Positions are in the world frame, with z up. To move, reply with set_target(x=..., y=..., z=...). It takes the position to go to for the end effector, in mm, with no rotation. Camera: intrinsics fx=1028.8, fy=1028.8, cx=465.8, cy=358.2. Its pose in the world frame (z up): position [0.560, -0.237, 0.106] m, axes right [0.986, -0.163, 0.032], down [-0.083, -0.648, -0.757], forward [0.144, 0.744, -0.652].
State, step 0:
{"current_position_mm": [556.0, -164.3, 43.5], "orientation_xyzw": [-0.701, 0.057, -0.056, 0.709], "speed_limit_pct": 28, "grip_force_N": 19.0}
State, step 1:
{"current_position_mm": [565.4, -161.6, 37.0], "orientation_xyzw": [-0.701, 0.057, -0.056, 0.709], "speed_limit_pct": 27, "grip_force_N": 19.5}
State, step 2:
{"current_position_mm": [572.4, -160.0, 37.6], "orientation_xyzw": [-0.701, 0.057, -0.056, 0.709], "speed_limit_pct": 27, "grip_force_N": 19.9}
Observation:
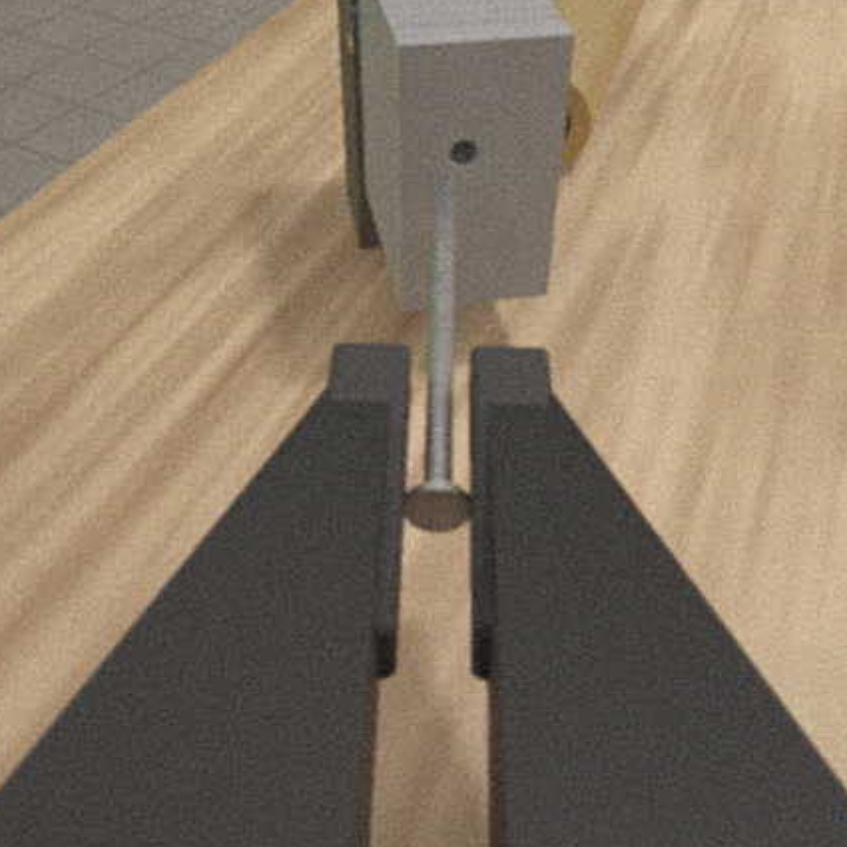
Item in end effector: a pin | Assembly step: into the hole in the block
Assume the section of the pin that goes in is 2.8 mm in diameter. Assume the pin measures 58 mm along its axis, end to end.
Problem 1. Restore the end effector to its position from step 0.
set_target(x=556.0, y=-164.3, z=43.5)
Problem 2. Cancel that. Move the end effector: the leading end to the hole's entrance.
set_target(x=575.3, y=-157.9, z=38.9)
